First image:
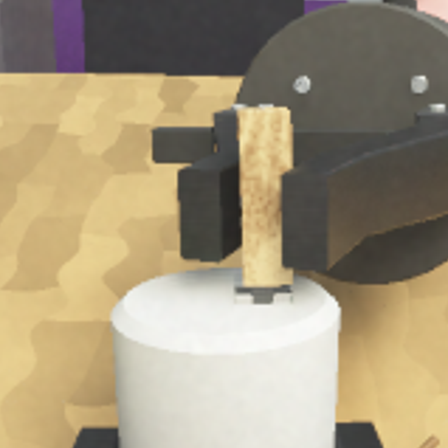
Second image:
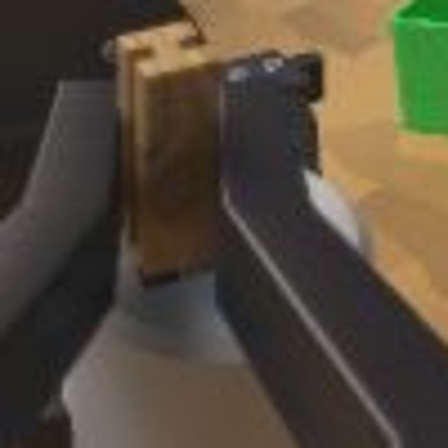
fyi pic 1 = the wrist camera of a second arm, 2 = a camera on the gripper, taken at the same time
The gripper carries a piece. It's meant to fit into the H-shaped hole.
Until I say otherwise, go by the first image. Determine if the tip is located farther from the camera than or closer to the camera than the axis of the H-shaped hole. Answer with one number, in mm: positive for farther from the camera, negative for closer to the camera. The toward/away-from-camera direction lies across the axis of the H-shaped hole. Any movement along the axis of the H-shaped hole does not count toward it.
1.2

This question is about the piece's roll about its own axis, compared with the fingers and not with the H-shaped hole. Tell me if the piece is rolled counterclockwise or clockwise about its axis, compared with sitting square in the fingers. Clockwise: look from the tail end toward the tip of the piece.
Counterclockwise

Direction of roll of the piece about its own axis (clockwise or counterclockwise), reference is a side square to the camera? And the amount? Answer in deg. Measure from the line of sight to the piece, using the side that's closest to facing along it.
Can't tell exactly from this view: somewhere between 11.0 degrees clockwise and 17.0 degrees counterclockwise. I'd look again from closer, or from another side.
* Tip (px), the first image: (267, 278)
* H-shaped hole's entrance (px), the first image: (262, 294)
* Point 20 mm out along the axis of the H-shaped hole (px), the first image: (261, 189)
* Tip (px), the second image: (165, 245)
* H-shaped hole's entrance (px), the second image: (168, 253)
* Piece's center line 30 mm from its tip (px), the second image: (167, 59)
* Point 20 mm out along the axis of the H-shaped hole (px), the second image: (170, 137)
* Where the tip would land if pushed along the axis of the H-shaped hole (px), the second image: (165, 260)
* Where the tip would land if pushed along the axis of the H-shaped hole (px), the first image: (267, 292)
